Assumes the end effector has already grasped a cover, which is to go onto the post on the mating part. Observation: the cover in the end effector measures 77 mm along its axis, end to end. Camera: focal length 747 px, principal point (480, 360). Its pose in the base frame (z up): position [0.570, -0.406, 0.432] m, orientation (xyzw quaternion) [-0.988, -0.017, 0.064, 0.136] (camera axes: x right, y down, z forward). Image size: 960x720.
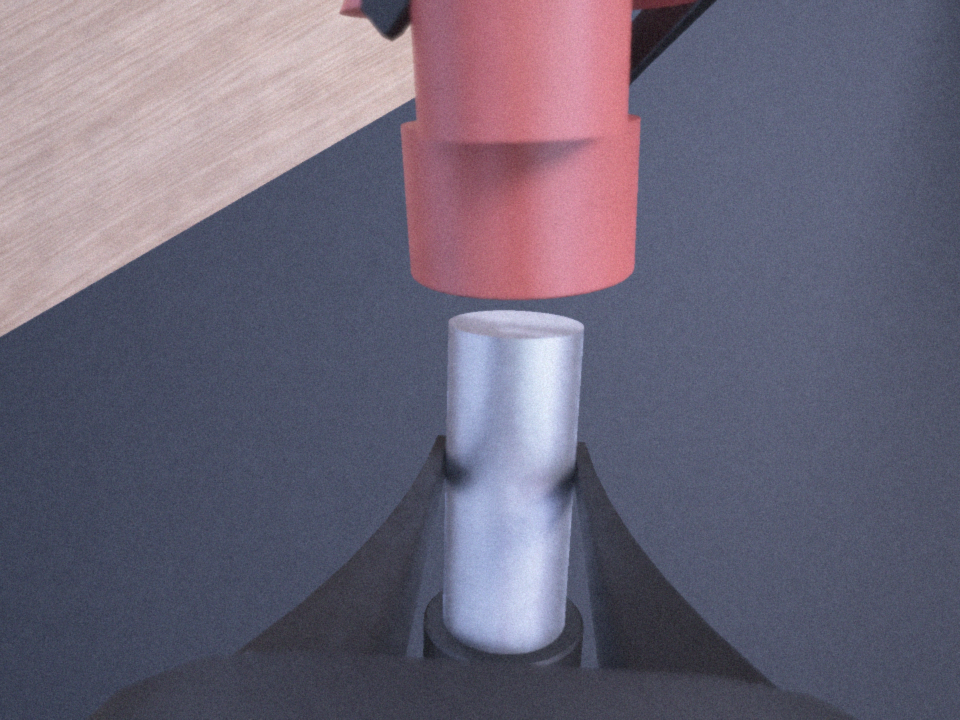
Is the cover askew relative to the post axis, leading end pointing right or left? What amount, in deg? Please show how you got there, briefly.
Leading end at (521, 268)
30 mm back along its center line: (518, 42)
If it were straight, that would be at (531, 44)
The difference has a component of 13.2 px left
At about 7.6 px/mm, that's 13.2 / 7.6 = 1.7 mm
Its back end leans asin(1.7 / 30) = 3° that way, so its leading end points right
Final answer: 3° right
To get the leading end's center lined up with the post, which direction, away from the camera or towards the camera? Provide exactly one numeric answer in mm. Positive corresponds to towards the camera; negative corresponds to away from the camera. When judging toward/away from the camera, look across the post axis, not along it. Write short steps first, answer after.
Leading end at (521, 268), post at (516, 323)
Gap along the axis ≈ 13.1 mm
Pushed straight on, it lands at (517, 355)
Its miss has a component of 32.0 px towards the camera
Scale that way ≈ 1.37 px/mm
Offset = 32.0 / 1.37 = 23.4 mm
Final answer: -23.4
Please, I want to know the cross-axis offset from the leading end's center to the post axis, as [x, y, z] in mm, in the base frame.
[-2.2, 11.8, -20.1]
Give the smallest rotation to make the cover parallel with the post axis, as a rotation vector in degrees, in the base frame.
[-7, 2, -2]
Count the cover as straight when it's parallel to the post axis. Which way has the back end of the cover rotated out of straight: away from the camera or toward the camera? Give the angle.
Toward the camera, 7°
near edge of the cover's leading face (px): (521, 300)
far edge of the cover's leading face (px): (521, 243)
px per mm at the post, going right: 5.6
